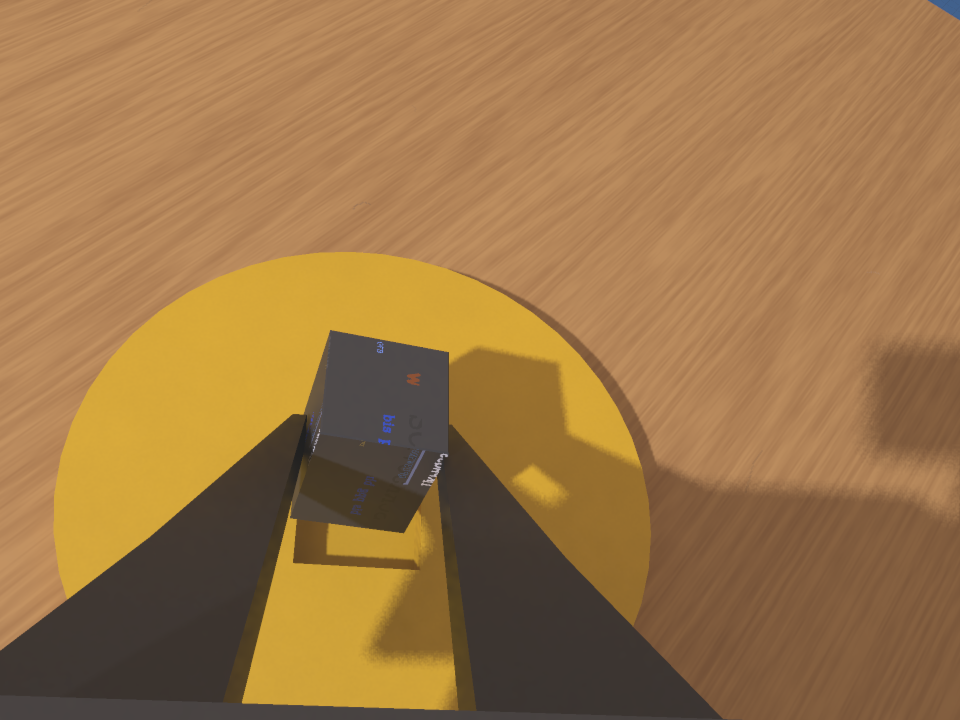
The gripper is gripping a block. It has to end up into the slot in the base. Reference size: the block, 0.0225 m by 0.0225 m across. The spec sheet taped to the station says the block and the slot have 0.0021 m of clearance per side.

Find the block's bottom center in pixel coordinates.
(351, 476)

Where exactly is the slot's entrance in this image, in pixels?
(360, 508)

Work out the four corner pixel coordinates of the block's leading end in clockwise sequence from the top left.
(301, 421), (406, 438), (403, 534), (289, 518)

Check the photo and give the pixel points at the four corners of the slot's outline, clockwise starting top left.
(303, 448), (421, 458), (420, 570), (292, 563)

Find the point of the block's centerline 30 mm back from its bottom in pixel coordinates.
(386, 393)

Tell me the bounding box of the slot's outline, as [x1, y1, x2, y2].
[292, 448, 421, 570]

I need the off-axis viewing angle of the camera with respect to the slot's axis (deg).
25°

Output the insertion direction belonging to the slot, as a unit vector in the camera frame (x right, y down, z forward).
[-0.22, 0.54, 0.81]

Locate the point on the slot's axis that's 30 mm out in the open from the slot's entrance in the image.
(378, 442)

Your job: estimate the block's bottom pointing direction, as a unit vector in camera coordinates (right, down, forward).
[-0.31, 0.59, 0.75]

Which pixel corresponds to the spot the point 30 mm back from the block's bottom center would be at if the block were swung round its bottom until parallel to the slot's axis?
(369, 401)

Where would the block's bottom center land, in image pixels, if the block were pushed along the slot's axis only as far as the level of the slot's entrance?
(343, 508)

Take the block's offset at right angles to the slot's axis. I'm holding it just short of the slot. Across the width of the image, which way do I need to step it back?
To the right.

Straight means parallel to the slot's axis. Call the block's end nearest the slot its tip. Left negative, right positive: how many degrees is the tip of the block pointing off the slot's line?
-5°

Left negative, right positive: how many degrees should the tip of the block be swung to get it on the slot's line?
5°

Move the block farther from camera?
Yes

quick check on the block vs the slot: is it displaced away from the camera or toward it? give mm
toward the camera, 0.9 mm

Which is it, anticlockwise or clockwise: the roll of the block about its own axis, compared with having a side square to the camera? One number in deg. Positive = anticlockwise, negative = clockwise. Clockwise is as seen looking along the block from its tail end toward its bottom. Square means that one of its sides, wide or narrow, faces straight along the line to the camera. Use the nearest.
16

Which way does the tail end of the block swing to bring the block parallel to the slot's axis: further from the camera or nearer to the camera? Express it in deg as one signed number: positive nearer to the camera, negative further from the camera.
5

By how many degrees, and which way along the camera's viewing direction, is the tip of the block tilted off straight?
5° toward the camera
